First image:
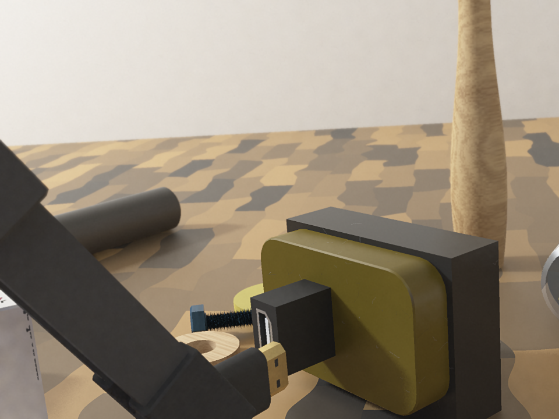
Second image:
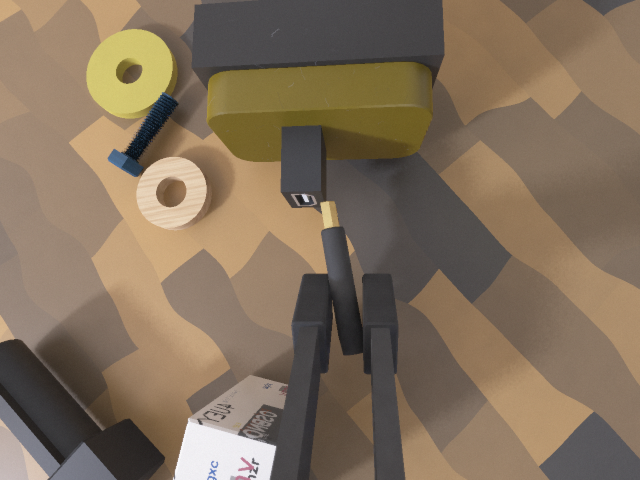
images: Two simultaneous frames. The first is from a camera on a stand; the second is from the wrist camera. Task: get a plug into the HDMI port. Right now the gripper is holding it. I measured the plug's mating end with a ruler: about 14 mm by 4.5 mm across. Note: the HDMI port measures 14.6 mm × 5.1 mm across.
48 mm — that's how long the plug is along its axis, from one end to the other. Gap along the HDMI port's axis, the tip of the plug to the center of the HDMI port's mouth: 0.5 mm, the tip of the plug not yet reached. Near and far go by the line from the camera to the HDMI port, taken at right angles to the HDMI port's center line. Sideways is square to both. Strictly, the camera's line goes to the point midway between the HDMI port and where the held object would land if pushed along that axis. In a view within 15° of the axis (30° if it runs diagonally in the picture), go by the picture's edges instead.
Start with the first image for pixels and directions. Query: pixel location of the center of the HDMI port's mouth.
[265, 337]
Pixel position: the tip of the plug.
[281, 365]
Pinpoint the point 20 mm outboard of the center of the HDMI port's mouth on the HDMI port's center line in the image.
[207, 359]
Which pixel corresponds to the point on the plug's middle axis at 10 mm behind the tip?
[257, 379]
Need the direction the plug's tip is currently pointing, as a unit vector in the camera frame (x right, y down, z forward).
[0.67, -0.23, 0.70]
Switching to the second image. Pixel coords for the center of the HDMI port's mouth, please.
[305, 200]
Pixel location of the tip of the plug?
[328, 205]
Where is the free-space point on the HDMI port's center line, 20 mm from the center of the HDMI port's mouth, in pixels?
[304, 261]
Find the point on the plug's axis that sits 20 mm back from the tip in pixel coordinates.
[339, 264]
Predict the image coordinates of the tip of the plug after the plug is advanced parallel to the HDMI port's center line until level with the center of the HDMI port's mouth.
[328, 204]
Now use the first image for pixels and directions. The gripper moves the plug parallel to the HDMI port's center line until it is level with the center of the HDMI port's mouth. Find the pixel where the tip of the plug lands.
[283, 365]
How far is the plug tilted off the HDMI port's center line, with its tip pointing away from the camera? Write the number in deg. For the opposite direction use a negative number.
9
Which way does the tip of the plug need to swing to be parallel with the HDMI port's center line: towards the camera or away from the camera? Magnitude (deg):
Towards, 9 degrees
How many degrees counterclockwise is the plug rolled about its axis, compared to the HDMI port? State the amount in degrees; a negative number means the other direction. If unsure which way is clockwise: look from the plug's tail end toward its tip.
1
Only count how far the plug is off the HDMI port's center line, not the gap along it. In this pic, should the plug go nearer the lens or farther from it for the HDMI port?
Farther
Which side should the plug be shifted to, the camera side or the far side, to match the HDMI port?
The far side, 3.4 mm.
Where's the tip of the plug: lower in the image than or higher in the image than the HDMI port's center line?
Lower
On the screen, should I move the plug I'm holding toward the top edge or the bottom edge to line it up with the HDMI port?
top
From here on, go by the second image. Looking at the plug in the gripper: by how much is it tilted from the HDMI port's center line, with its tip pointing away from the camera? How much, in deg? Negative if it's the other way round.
1
